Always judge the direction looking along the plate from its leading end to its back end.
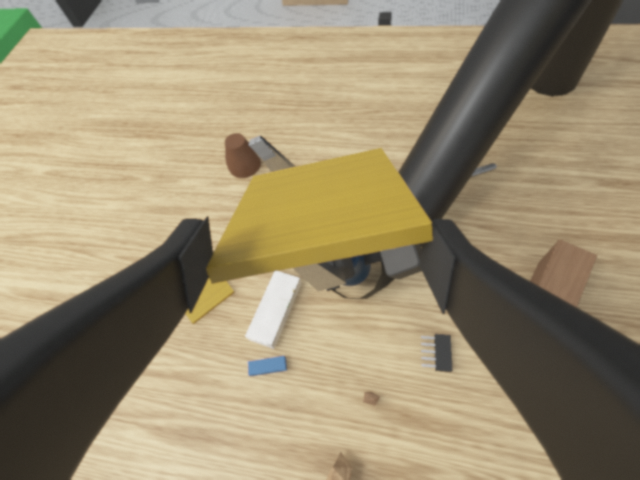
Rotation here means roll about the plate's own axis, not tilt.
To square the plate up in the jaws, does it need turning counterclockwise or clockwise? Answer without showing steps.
counterclockwise
